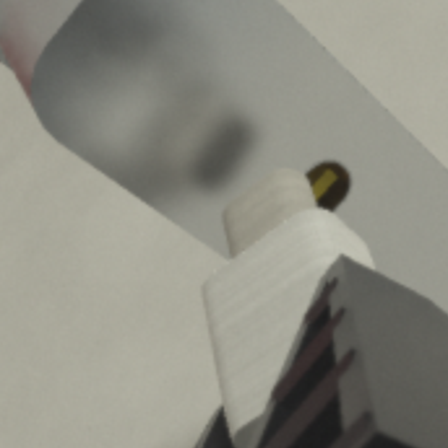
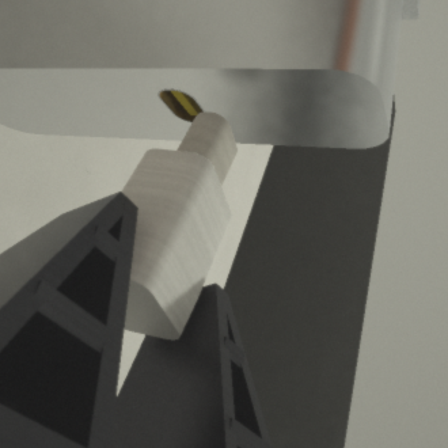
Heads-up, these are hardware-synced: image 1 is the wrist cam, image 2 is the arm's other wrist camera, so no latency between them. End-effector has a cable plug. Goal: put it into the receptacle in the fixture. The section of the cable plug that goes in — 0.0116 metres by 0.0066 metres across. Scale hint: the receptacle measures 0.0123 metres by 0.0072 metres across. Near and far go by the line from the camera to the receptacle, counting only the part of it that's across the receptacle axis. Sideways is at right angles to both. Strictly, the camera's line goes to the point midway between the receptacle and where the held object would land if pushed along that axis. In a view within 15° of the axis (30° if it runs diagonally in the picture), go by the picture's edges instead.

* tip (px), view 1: [265, 201]
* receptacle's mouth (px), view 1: [311, 202]
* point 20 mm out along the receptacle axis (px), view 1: [380, 275]
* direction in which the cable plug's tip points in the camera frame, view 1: [-0.20, -0.74, 0.64]
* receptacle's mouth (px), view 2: [184, 107]
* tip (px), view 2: [217, 134]
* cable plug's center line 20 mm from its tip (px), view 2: [170, 225]
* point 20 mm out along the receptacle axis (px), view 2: [153, 202]
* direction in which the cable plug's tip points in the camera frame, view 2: [0.24, -0.70, 0.68]
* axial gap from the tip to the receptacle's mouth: 0.73 cm
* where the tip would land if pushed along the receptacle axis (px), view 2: [227, 100]
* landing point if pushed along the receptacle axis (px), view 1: [244, 176]

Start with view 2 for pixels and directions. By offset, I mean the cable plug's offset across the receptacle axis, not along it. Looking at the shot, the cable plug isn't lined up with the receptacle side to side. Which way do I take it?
Left

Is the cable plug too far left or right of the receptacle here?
right

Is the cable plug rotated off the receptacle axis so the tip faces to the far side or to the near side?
far side

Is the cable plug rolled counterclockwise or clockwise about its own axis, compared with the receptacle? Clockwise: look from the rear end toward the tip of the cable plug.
clockwise

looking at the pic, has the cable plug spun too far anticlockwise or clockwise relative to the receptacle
clockwise

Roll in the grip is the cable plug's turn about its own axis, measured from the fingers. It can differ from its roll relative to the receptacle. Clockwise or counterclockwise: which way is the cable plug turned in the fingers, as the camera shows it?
clockwise

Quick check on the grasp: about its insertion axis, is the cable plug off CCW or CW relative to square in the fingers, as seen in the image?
CW

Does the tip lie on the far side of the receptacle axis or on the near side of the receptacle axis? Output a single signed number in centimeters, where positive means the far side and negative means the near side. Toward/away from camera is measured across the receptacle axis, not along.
-0.79

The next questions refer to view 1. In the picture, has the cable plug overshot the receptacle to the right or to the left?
It has overshot to the left.

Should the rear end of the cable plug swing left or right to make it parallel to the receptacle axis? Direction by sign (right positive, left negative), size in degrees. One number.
16

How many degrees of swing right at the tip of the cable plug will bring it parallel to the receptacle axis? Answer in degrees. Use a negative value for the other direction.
-16
